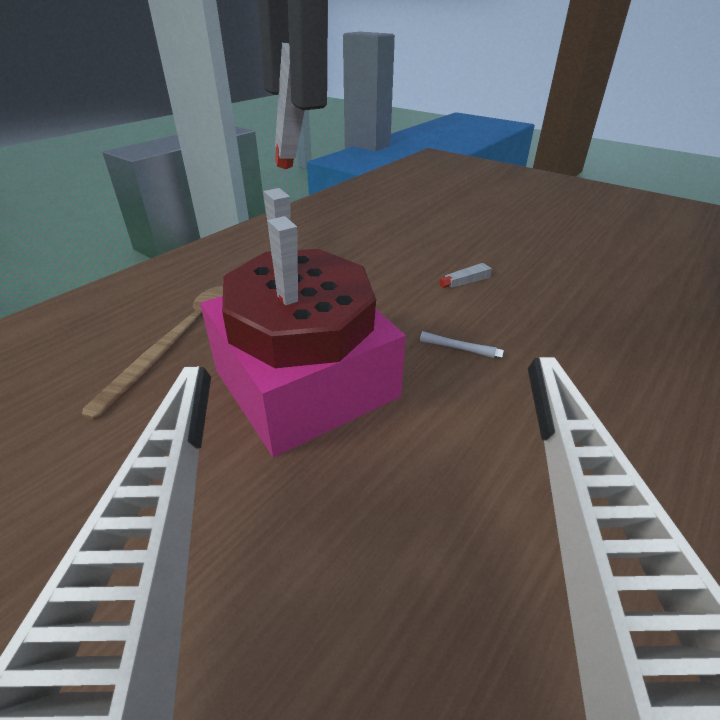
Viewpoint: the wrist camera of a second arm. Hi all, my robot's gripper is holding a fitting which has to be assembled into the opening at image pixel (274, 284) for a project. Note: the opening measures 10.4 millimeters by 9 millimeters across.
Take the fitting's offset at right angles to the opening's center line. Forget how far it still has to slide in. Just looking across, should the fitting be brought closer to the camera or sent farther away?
closer

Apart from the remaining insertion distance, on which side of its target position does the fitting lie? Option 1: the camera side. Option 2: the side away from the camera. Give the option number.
2

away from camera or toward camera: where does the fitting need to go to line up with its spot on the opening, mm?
toward camera, 4.0 mm

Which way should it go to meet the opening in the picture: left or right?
Left

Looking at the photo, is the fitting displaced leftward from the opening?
No

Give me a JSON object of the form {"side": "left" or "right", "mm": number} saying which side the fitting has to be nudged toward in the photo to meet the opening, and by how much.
{"side": "left", "mm": 9.8}

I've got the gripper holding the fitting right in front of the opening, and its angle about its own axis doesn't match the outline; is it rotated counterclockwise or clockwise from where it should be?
It's rotated 12° clockwise from where it should be.

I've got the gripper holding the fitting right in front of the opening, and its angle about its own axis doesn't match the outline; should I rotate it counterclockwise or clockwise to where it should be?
Rotate it 12° counterclockwise.

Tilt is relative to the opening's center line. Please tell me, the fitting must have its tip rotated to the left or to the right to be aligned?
To the right.

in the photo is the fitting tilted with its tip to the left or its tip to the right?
left

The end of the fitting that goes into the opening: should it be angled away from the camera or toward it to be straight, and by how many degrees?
Toward the camera, 15°

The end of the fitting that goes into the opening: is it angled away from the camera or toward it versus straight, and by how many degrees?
Away from the camera, 15°

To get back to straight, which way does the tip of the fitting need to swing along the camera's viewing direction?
Toward the camera
